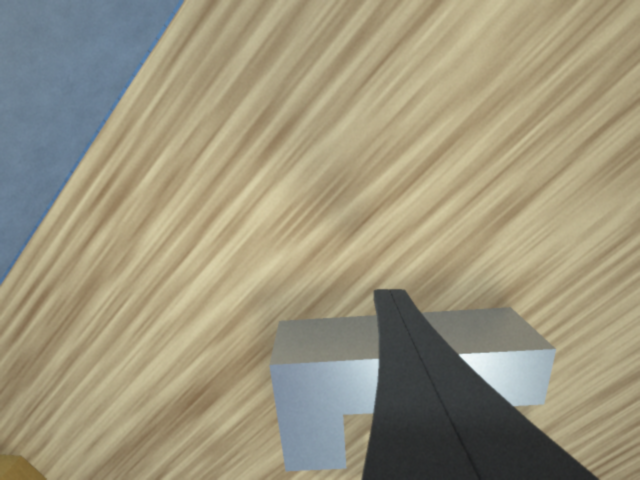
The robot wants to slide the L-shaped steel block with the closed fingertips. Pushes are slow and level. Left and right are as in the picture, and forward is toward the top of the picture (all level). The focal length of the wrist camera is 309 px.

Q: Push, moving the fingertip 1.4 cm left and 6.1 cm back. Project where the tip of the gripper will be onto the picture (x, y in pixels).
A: (346, 413)

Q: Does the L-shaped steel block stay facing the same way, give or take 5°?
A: No
